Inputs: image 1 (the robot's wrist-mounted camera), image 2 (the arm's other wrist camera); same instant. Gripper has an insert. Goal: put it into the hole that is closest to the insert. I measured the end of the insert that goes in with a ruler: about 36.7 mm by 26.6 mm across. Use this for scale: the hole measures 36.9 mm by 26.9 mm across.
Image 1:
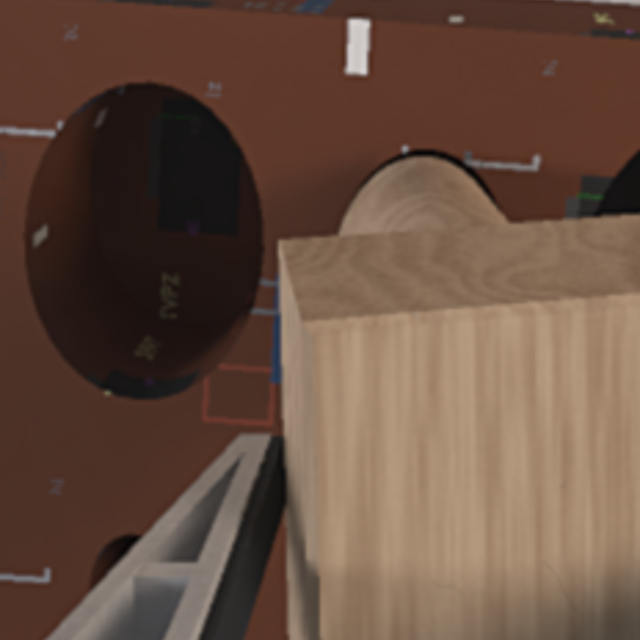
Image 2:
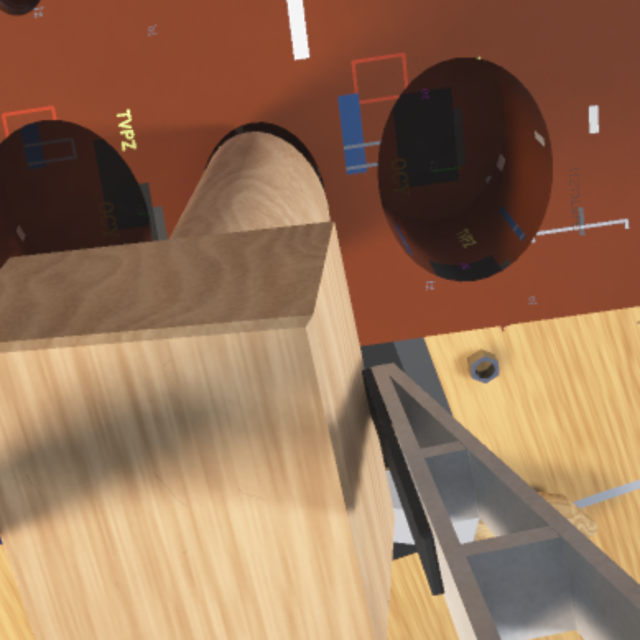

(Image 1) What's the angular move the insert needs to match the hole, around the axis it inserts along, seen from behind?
4 degrees clockwise

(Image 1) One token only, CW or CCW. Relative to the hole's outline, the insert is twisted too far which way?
CCW

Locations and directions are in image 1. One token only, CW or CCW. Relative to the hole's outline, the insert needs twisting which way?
CW

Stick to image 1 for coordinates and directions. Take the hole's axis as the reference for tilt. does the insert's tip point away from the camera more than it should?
yes

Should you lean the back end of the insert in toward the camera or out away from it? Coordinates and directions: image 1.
away

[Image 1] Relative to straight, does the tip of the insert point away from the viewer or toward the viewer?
away

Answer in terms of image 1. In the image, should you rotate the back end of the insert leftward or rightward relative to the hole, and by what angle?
Leftward, 14°
